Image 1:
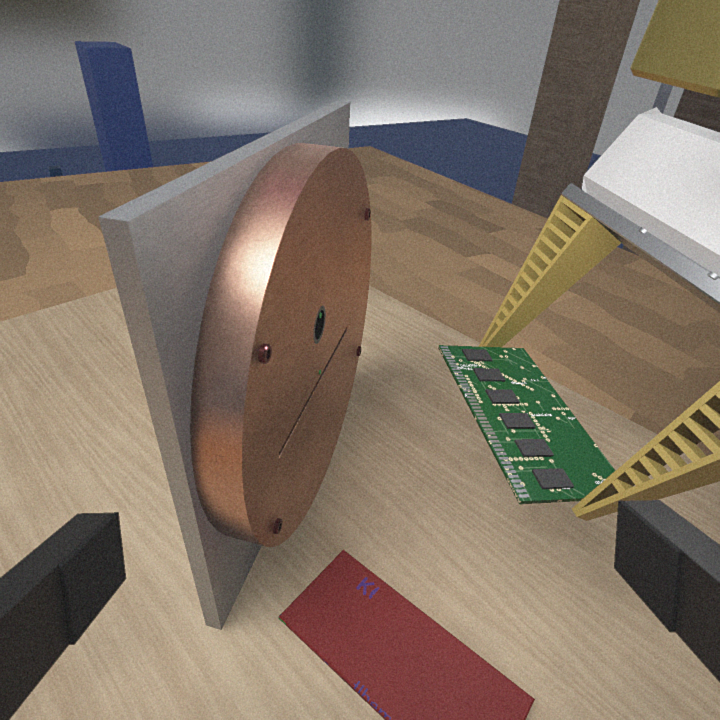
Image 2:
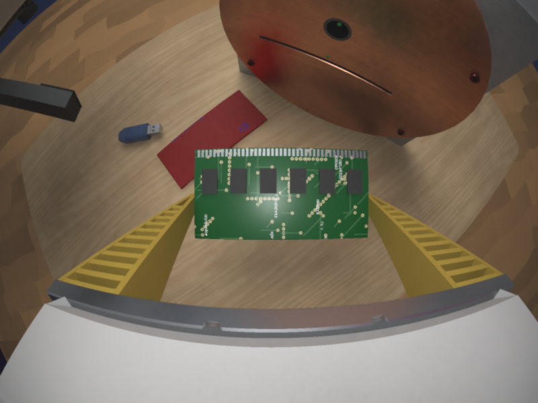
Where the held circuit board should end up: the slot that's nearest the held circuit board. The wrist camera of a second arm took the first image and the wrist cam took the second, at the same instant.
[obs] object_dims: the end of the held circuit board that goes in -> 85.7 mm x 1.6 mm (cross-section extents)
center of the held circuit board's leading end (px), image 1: (471, 411)
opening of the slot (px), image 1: (319, 380)
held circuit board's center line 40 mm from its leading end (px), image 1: (561, 411)
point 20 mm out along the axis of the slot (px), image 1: (366, 389)
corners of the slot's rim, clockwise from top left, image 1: (347, 326), (346, 330), (281, 454), (280, 449)
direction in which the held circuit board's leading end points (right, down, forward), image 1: [-0.97, -0.03, -0.25]
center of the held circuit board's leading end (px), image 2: (282, 148)
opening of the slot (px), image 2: (326, 60)
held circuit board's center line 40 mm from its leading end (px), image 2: (282, 231)
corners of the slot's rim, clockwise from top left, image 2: (261, 35), (390, 92), (388, 93), (261, 38)
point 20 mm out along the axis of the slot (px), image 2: (314, 84)
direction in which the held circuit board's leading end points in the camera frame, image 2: [0.00, -1.00, -0.01]
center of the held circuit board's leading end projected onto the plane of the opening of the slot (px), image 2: (326, 60)
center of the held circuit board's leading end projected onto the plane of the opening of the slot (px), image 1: (319, 379)
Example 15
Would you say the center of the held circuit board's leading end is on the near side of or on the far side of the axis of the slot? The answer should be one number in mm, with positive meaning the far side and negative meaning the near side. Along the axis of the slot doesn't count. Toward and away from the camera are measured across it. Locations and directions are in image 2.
0
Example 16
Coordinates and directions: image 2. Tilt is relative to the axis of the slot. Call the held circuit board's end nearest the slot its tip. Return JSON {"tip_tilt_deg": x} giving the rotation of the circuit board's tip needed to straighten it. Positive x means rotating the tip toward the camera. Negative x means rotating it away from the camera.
{"tip_tilt_deg": -5.1}
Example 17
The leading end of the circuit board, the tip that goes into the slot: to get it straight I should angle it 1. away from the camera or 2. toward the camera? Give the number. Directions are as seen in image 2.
1
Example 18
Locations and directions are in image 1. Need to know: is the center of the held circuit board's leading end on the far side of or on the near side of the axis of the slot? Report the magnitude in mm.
0 mm
